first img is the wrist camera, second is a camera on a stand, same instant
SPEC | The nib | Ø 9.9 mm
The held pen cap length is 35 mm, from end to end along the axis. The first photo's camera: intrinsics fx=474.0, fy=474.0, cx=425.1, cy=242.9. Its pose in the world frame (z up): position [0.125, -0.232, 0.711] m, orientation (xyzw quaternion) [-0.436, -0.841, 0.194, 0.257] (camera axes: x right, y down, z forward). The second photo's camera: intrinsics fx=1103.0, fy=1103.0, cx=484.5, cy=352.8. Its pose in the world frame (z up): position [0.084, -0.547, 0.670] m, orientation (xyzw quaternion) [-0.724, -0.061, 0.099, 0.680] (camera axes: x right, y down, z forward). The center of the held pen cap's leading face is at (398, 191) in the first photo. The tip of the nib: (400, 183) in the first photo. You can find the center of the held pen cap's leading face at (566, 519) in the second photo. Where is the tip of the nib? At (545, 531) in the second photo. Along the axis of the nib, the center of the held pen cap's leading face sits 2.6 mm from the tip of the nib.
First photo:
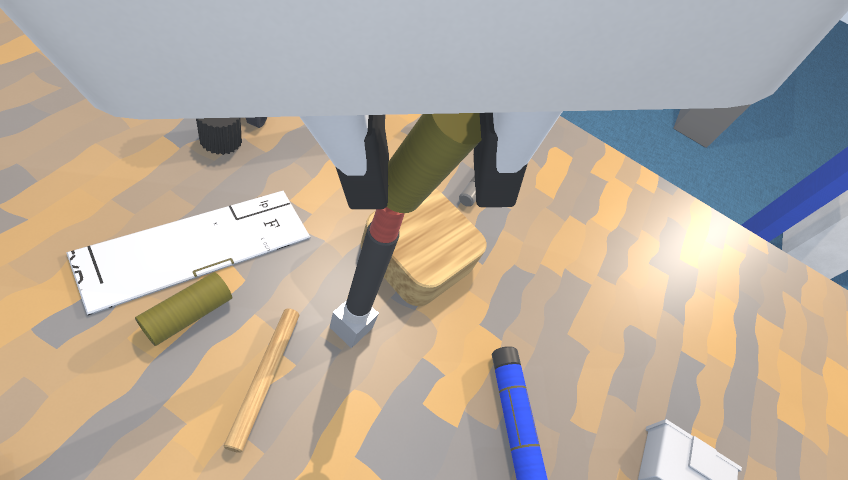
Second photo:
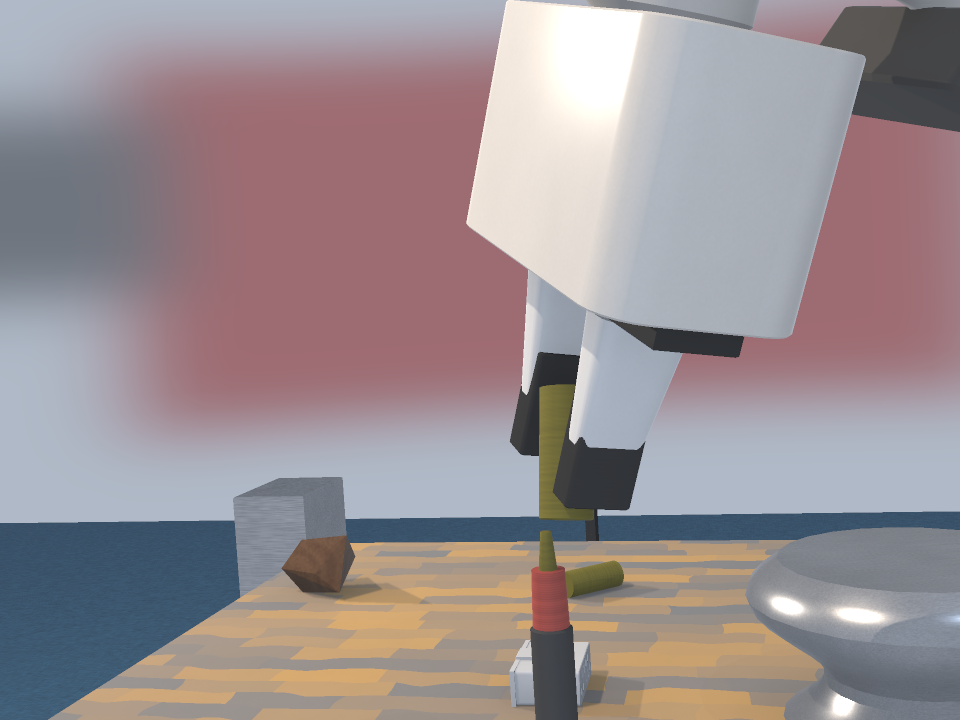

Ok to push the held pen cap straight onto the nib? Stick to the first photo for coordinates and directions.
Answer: Not yet. Swing the held pen cap's back end 13° left and 5° away from the camera, pivoting on its leading end. Shift the held pen cap 6 mm away from the camera. Then push it straight on.
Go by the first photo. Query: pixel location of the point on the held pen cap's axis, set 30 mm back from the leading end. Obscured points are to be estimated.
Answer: (448, 130)
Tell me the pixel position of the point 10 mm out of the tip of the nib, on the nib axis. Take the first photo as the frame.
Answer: (407, 160)
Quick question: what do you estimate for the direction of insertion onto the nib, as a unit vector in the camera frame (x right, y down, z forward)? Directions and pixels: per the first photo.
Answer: [-0.26, 0.55, 0.79]
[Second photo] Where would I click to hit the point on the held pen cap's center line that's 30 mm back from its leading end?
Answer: (566, 407)
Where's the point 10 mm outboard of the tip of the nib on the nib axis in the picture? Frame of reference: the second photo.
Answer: (543, 494)
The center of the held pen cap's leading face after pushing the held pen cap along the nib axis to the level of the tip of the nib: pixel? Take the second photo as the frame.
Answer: (566, 529)
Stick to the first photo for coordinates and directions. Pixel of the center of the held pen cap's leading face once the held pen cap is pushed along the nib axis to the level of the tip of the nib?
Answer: (396, 196)
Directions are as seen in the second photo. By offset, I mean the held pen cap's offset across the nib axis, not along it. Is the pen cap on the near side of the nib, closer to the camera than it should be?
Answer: No
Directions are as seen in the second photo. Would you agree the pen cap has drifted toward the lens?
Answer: No
